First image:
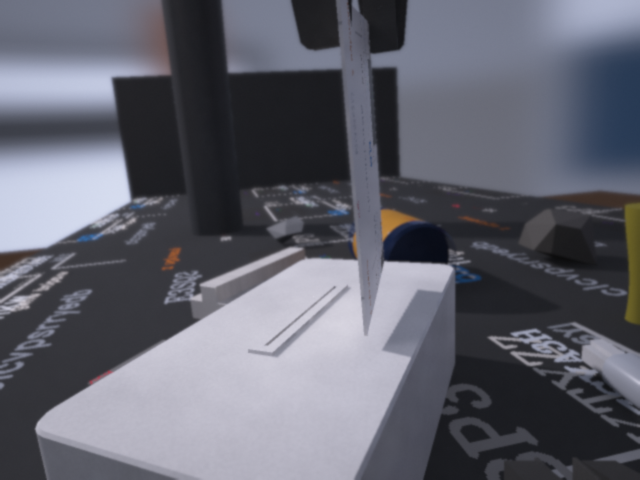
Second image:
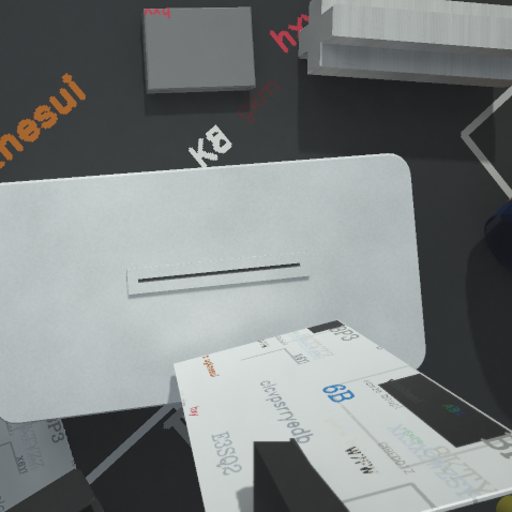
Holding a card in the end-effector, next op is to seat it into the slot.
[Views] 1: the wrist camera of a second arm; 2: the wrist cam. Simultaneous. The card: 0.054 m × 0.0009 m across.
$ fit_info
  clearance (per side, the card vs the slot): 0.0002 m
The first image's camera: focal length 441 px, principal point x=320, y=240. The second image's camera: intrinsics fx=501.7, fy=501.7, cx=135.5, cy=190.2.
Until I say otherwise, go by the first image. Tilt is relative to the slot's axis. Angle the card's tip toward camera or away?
toward
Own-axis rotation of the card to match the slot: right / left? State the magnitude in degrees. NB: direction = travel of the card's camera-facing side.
10 deg left
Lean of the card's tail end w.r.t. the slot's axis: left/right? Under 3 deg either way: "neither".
neither
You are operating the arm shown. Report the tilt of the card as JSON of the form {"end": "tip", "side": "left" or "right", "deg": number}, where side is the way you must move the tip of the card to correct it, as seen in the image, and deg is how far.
{"end": "tip", "side": "left", "deg": 2}
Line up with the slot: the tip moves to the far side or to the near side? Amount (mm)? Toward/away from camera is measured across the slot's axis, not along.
1 mm to the far side
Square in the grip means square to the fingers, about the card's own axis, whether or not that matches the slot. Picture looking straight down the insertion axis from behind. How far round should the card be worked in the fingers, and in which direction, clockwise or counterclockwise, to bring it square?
15° clockwise
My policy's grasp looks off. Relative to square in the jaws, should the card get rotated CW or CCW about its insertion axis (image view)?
CW
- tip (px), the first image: x=375, y=293
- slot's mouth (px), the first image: x=306, y=311
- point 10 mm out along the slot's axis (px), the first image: x=304, y=283
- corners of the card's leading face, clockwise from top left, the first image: x=381, y=264, x=383, y=264, x=367, y=333, x=364, y=333
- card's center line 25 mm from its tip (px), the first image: x=370, y=222
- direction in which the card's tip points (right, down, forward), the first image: [0.10, 0.94, 0.31]
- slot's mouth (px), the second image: x=220, y=272
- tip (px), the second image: x=256, y=343
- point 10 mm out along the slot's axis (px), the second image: x=229, y=277
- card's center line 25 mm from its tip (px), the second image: x=278, y=371
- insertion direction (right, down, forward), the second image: [-0.11, 0.02, 0.99]
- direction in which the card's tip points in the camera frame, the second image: [0.00, 0.00, 1.00]
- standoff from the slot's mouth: 5 mm
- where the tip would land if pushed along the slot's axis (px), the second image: x=250, y=338
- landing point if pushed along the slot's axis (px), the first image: x=376, y=308
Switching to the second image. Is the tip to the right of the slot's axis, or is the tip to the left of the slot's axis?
right
